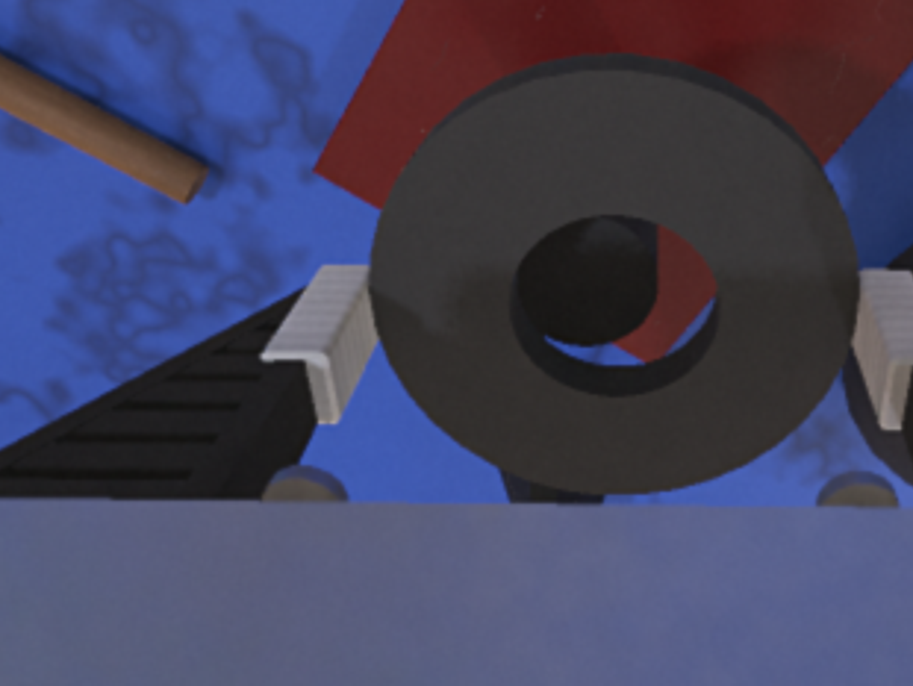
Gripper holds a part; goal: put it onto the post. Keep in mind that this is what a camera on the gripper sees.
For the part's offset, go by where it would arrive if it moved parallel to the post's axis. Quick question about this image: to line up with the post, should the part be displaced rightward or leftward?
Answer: It should be displaced leftward.

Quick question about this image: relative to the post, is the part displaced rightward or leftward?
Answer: It's displaced rightward.

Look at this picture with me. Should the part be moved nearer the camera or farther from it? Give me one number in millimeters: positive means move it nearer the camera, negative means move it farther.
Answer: -5 mm

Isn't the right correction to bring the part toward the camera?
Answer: No
